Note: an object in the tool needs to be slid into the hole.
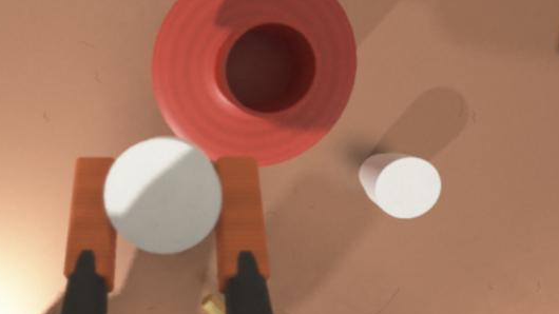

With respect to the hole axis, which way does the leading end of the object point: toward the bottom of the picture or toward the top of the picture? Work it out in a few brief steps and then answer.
Leading end at (171, 174)
20 mm back along its center line: (164, 191)
If it were straight, that would be at (169, 195)
The difference has a component of 4.0 px toward the top of the picture
At about 4.63 px/mm, that's 4.0 / 4.63 = 0.9 mm
Its back end leans asin(0.9 / 20) = 3° that way, so its leading end points toward the bottom of the picture
Final answer: Down
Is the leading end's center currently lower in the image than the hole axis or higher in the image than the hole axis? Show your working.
Leading end at (171, 174), hole at (270, 68)
Gap along the axis ≈ 7.7 mm
Pushed straight in, it lands at (171, 168)
Its miss has a component of 99.9 px toward the bottom of the picture
Scale that way ≈ 3.86 px/mm
Offset = 99.9 / 3.86 = 25.9 mm
Final answer: Lower
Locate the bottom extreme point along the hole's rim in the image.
(268, 113)
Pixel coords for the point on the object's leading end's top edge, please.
(171, 141)
